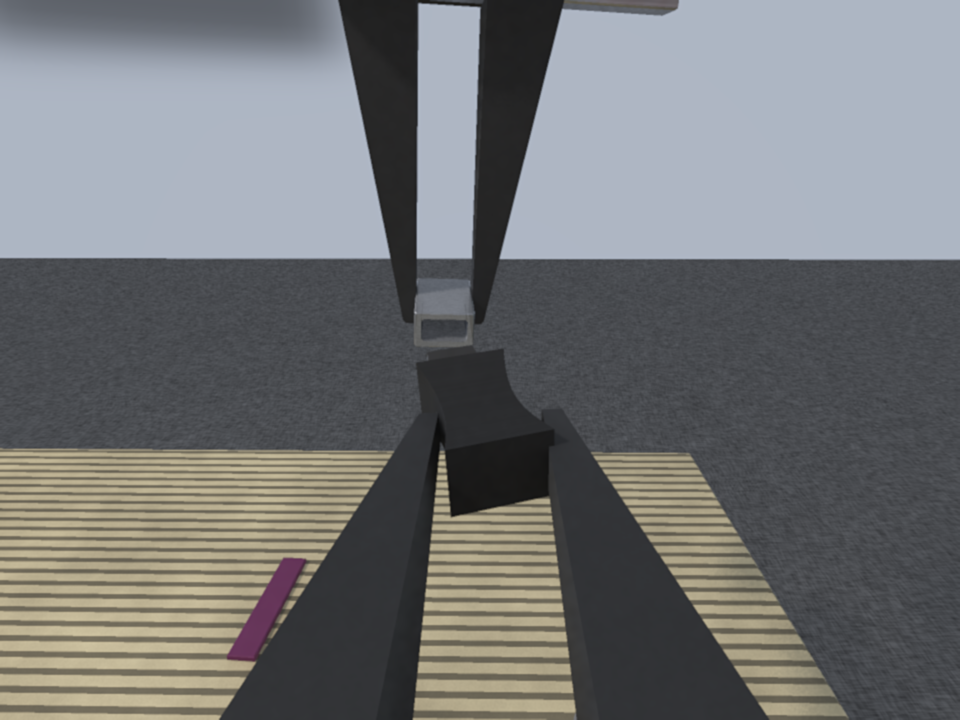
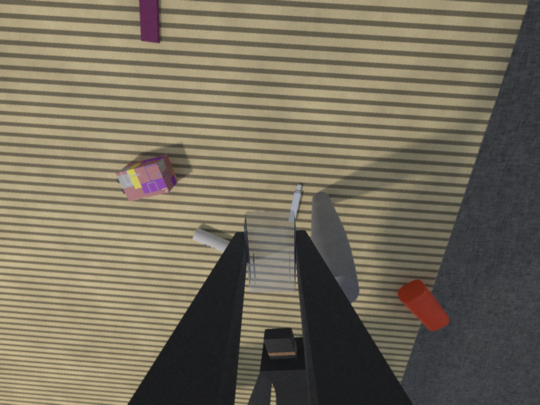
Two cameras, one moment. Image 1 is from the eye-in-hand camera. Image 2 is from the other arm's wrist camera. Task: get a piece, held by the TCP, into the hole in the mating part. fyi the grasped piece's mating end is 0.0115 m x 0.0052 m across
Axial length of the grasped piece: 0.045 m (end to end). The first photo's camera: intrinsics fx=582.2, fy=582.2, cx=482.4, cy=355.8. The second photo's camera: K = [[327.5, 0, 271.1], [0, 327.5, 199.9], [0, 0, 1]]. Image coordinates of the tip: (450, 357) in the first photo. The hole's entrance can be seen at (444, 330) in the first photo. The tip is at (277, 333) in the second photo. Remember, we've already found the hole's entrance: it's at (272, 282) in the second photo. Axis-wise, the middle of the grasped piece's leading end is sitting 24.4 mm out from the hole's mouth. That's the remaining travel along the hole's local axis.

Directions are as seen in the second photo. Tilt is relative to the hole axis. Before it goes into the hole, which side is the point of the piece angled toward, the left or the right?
It's angled toward the left.
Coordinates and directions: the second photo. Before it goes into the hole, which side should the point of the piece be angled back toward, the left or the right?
It should be angled back toward the right.
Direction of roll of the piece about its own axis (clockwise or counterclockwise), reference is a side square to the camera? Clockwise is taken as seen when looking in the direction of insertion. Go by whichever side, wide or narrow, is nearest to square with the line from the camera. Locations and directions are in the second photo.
Counterclockwise
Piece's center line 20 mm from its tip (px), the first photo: (469, 400)
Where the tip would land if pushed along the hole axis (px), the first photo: (448, 317)
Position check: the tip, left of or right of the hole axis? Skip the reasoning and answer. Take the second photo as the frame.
Right
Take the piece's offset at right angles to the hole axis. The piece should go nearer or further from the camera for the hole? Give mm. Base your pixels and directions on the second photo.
Further, 4.0 mm.
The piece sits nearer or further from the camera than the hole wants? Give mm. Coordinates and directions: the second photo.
Nearer, 4.0 mm.
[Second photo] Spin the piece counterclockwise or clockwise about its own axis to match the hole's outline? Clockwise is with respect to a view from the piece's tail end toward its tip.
Clockwise
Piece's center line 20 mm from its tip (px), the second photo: (286, 362)
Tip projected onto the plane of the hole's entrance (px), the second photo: (275, 290)
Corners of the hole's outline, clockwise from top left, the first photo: (421, 319), (468, 319), (467, 342), (420, 341)
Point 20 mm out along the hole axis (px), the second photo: (274, 318)
